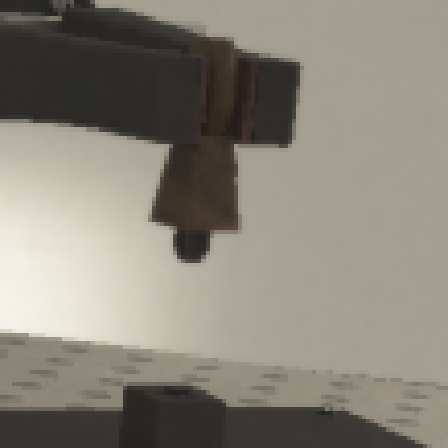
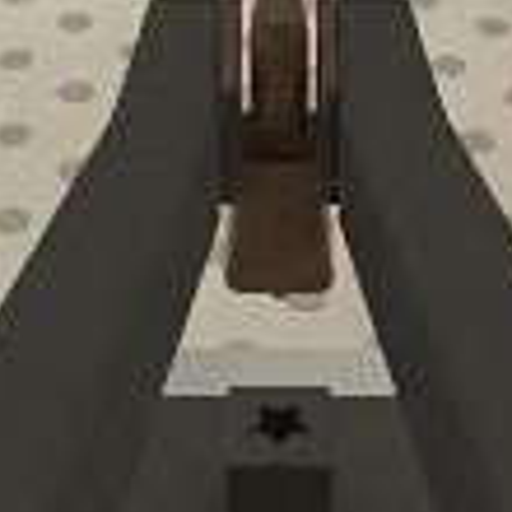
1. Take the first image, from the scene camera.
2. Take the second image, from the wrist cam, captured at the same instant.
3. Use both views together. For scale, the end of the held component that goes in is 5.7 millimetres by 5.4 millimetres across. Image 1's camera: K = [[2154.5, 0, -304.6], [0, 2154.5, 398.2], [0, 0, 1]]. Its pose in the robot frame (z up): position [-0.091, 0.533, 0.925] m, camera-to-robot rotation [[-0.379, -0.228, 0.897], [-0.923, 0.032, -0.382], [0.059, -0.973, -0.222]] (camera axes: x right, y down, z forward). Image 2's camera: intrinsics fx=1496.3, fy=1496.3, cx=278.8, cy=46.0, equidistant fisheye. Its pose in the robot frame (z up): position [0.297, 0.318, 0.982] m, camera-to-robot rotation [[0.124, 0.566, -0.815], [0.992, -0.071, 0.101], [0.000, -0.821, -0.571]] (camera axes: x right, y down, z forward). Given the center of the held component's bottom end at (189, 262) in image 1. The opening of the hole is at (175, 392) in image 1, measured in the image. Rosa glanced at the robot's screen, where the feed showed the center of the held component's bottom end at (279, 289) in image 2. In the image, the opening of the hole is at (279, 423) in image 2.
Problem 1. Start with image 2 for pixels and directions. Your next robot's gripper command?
It's lined up and straight, so push it straight in.
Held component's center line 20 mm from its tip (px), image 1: (204, 134)
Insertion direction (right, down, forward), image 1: [-0.06, 0.97, 0.22]
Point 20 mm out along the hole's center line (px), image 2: (279, 296)
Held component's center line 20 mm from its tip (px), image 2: (279, 136)
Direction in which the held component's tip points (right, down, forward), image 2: [0.00, 0.82, 0.57]
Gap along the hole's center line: 21.0 mm
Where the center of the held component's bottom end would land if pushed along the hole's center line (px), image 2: (279, 423)
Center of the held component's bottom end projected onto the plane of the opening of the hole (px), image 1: (175, 392)
